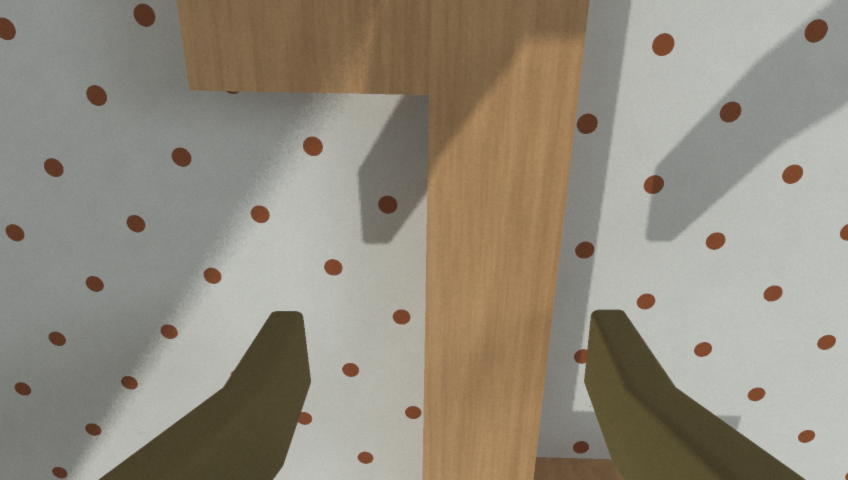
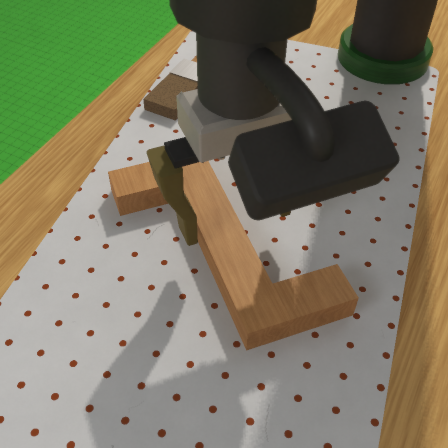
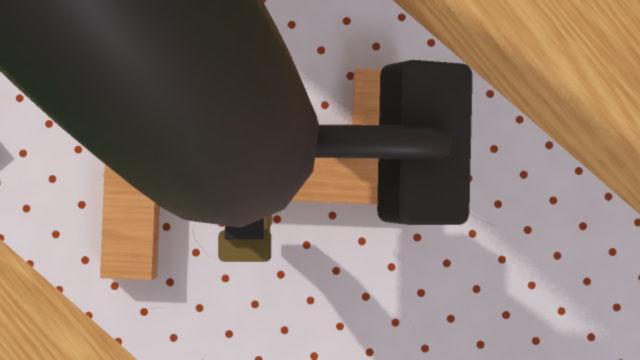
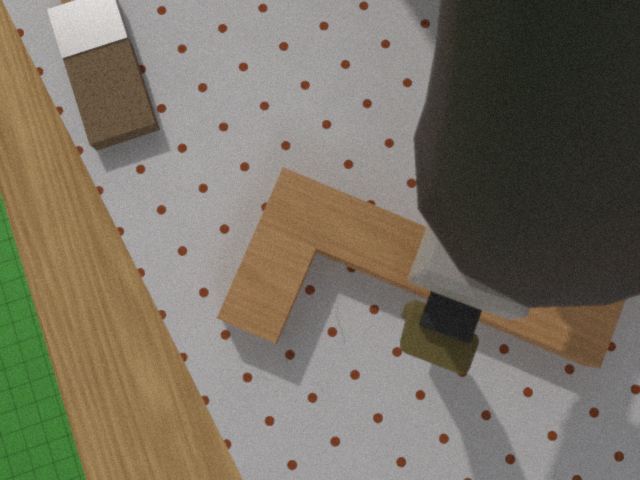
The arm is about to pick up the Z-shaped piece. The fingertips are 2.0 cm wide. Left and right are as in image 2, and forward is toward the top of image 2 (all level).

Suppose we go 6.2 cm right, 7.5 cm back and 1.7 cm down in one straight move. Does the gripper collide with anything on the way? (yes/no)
yes
